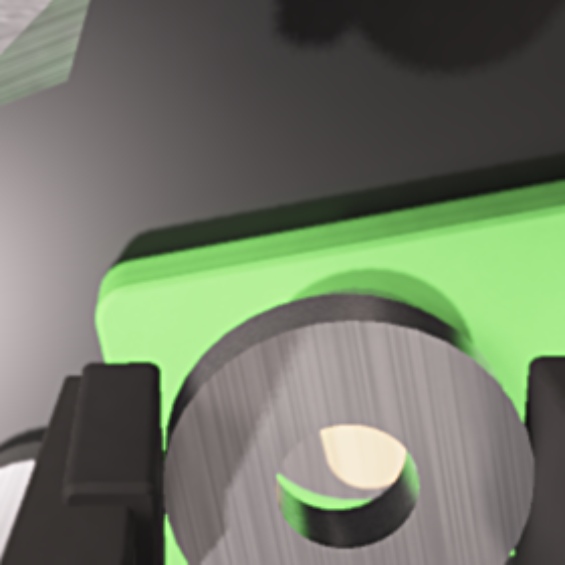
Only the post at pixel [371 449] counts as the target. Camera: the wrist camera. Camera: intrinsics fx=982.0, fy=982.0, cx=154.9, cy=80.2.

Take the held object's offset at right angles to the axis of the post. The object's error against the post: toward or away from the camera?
Toward
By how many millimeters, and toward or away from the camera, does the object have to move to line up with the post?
27 mm away from the camera.
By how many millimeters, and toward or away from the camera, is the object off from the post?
27 mm toward the camera.
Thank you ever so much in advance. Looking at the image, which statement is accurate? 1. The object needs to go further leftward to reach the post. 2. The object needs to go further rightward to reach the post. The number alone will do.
2
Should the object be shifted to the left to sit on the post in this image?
No
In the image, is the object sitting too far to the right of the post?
No
